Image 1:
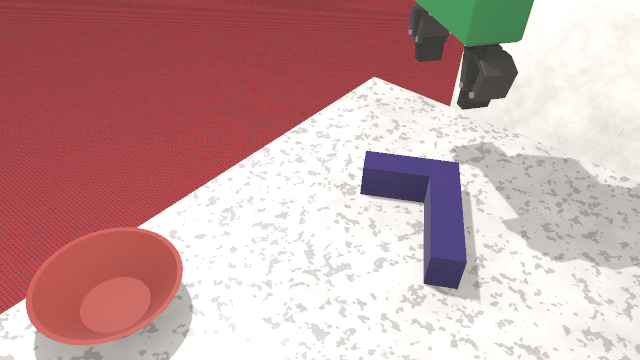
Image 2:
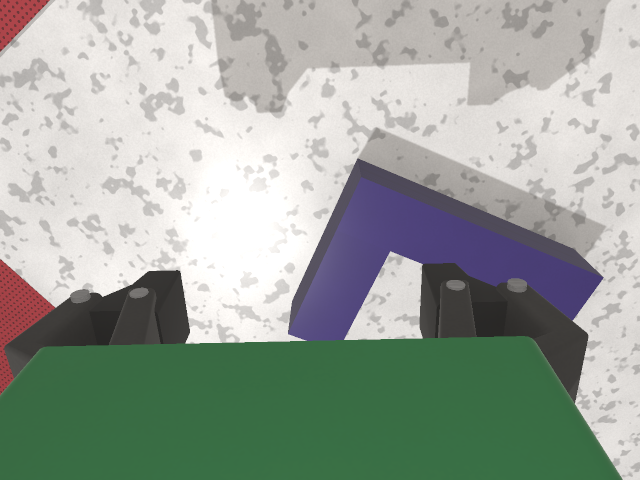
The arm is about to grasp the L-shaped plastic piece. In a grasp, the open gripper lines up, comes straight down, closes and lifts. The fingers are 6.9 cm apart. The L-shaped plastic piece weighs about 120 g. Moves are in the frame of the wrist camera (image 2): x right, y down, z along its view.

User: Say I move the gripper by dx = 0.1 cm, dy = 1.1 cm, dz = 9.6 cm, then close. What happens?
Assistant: It's held firmly, and lifts cleanly.

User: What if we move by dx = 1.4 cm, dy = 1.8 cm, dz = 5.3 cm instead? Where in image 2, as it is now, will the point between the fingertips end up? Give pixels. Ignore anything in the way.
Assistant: (341, 330)

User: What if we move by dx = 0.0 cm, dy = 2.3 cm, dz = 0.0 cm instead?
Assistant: (302, 376)

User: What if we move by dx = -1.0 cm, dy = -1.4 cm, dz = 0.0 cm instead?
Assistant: (268, 253)

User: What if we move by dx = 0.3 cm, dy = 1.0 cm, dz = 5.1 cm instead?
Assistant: (313, 311)
